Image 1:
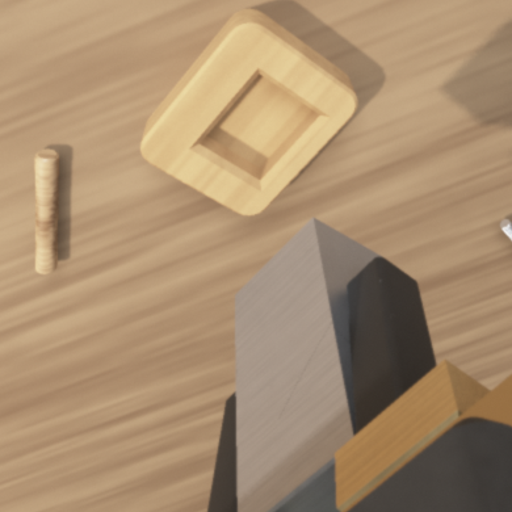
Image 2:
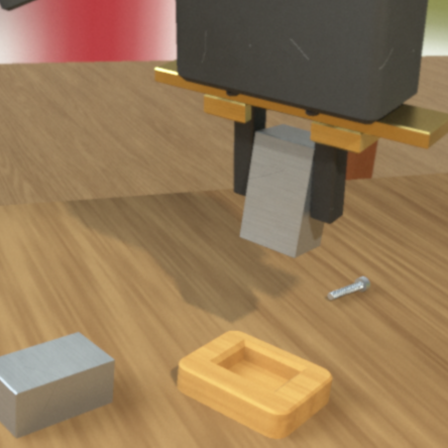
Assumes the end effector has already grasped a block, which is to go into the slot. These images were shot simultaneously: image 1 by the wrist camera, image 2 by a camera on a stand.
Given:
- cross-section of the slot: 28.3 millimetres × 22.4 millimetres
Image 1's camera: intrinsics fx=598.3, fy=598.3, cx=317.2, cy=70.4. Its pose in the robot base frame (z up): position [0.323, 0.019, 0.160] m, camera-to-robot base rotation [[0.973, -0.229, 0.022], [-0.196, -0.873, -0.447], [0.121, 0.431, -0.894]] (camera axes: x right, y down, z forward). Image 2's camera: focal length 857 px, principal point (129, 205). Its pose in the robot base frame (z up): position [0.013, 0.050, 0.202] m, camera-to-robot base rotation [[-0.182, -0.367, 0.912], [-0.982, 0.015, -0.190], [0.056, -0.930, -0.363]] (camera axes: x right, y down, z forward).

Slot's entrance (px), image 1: (260, 133)
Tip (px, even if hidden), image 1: (309, 274)
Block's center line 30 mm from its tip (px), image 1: (330, 409)
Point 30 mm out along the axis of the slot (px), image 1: (264, 197)
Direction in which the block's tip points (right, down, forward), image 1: [-0.13, -0.47, 0.88]
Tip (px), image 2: (279, 242)
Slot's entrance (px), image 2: (258, 364)
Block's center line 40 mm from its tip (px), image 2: (295, 148)
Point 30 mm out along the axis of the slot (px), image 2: (266, 300)
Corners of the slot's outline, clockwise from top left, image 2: (215, 361), (245, 342), (301, 367), (273, 388)
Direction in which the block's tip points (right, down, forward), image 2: [-0.09, 0.93, 0.35]
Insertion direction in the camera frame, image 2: [-0.06, 0.93, 0.36]
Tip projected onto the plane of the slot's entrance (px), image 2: (265, 354)
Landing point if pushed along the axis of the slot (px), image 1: (289, 142)
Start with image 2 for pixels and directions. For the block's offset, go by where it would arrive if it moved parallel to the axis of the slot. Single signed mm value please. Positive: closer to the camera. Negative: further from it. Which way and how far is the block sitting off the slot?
-9.0
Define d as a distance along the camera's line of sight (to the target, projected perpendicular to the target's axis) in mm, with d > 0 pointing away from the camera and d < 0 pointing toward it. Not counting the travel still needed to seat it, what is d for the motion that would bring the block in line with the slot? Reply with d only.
-9.0
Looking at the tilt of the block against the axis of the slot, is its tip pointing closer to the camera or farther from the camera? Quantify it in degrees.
Closer, 1°
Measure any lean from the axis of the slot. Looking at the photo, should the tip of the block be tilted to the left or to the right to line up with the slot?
To the right.
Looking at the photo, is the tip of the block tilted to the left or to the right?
To the left.
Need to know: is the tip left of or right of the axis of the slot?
Right
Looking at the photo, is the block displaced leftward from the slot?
No
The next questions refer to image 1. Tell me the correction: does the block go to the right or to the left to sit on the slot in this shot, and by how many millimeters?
To the left, 8.2 millimeters
